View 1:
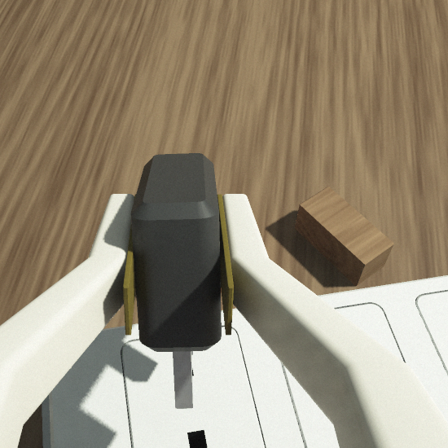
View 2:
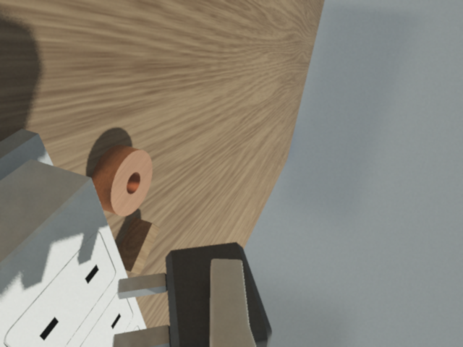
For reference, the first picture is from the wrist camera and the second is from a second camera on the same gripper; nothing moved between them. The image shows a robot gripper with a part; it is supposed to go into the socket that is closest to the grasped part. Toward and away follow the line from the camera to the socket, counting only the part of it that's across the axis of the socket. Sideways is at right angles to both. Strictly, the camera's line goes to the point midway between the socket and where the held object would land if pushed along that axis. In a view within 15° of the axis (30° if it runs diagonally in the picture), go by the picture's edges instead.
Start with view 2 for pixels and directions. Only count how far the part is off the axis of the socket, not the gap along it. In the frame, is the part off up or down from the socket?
up
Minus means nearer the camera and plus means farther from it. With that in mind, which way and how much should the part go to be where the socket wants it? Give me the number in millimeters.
+1.1 mm
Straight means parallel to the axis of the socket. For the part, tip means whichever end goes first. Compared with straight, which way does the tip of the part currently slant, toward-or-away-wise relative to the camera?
Toward the camera
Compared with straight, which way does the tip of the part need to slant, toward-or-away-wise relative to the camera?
Away from the camera
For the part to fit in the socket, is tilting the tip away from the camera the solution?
Yes
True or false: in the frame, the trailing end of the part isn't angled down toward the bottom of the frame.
True
